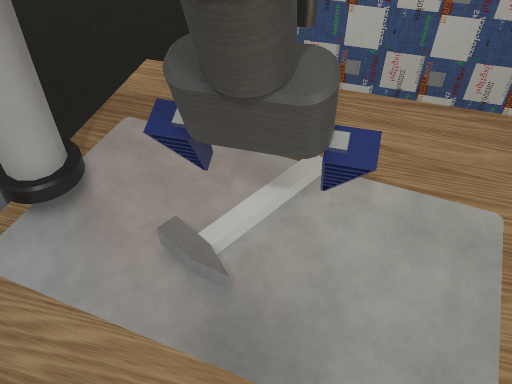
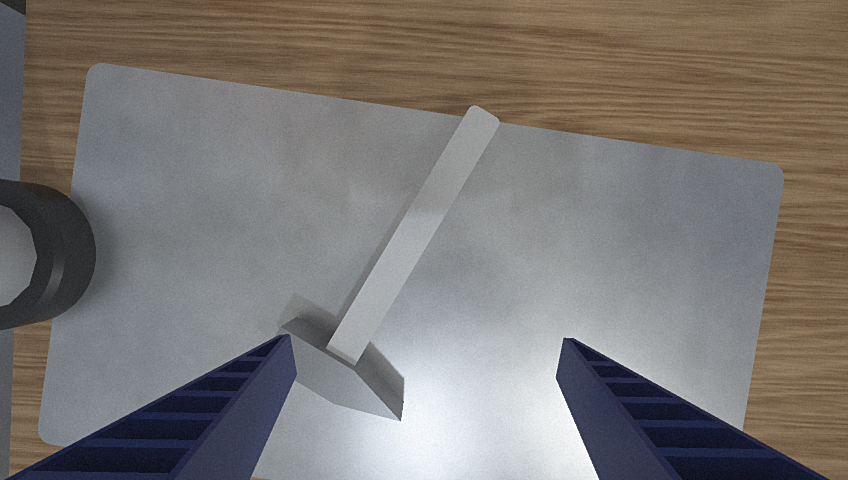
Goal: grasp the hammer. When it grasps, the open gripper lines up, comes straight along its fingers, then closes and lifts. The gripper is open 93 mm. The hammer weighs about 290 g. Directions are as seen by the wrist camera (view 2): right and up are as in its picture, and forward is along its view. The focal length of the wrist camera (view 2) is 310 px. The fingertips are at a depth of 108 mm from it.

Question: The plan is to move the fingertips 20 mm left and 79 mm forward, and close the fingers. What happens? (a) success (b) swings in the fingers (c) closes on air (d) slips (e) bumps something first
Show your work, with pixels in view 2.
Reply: Open fingertips: (315, 306) and (468, 308)
Their height above the table: 9 mm
Way in: a finger hits the hammer at (296, 336).
Answer: e
